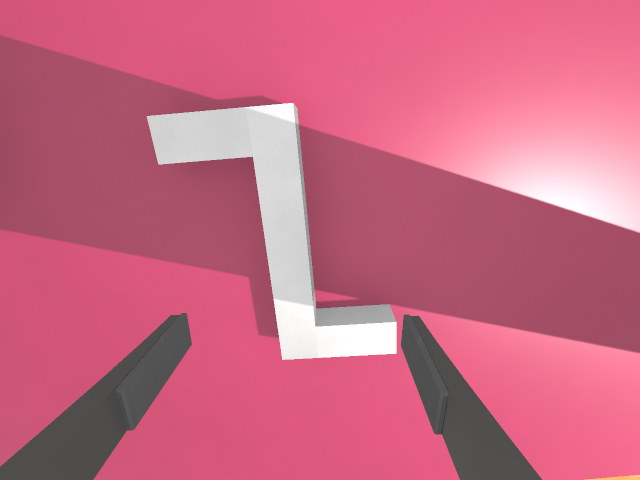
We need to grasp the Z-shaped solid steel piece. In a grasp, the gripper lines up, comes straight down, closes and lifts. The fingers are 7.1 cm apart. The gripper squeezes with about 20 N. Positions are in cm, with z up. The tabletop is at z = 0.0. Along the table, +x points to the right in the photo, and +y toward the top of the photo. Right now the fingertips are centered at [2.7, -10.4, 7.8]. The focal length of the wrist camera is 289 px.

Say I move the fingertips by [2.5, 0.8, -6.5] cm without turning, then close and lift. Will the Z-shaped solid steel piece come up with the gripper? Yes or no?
No

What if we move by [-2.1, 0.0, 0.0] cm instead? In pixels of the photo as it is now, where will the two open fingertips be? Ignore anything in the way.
[127, 327] and [337, 329]

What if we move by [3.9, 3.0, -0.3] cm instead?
[303, 242] and [532, 243]

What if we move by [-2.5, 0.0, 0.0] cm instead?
[115, 327] and [325, 329]

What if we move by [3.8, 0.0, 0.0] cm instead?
[302, 329] and [516, 331]
